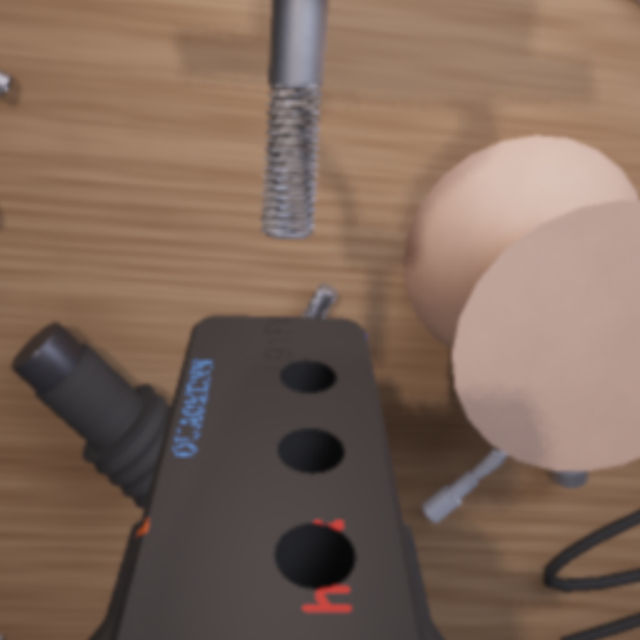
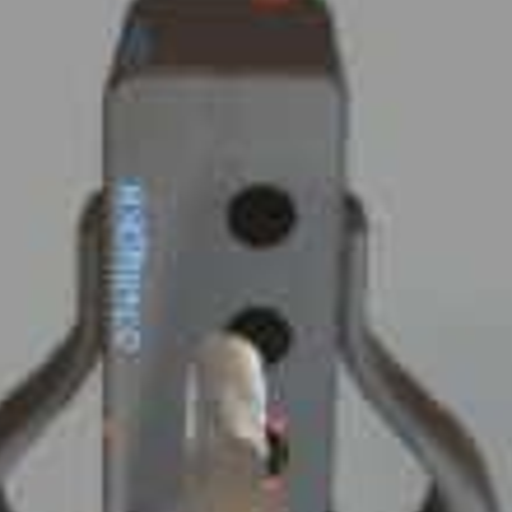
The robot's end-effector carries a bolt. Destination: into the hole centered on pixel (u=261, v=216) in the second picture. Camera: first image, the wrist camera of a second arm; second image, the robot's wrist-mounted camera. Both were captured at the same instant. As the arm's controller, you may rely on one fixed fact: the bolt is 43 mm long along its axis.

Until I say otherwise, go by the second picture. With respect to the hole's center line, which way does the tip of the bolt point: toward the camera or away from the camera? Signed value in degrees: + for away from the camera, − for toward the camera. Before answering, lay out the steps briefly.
If it were straight, the bolt would be seen about 33° from end-on
It's seen about 26° from end-on
Its back end leans 33 - 26 = 7° toward the camera, so its tip points away from the camera
Final answer: +7
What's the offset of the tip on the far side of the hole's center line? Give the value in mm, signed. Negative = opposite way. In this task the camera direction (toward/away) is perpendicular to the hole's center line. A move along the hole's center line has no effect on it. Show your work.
The second picture: tip at [224, 366], hole at [261, 216]
The first picture: tip at [286, 232], hole at [308, 376]
Let g be the gap along the axis, d the offset away from the second picture's camera, and s the offset to the right in the second picture
s ≈ -4.4 mm
In the second picture it looks 15.9 mm out along the axis: 0.45 g + 0.89 d + 0.02 s = 15.9
In the first picture it looks 19.6 mm out along the axis: 0.84 g - 0.55 d + 0.04 s = 19.6
Solving: g = 26.5 mm, d = 4.6 mm
Final answer: +4.6
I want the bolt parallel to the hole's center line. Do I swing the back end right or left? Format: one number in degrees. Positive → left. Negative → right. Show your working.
Tip at [224, 366]
20 mm back along its center line: [227, 464]
If it were straight, that would be at [221, 485]
The difference has a component of 5.4 px right
At about 10.41 px/mm, that's 5.4 / 10.41 = 0.5 mm
Its back end leans asin(0.5 / 20) = 1° that way, so its tip points left
Final answer: +1
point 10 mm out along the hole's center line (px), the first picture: [310, 320]
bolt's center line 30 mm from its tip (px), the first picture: [299, 19]
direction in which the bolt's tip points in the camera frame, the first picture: [-0.06, 0.98, 0.16]
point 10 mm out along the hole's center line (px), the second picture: [262, 254]
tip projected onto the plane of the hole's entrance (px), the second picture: [227, 249]
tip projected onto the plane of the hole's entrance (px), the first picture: [281, 393]
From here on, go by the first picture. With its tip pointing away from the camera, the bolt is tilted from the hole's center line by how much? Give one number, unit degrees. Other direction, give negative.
-6
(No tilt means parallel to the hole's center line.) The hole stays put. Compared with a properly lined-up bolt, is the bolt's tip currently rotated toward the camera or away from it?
The tip is rotated 6° toward the camera.
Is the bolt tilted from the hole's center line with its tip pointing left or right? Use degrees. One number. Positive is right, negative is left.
-1
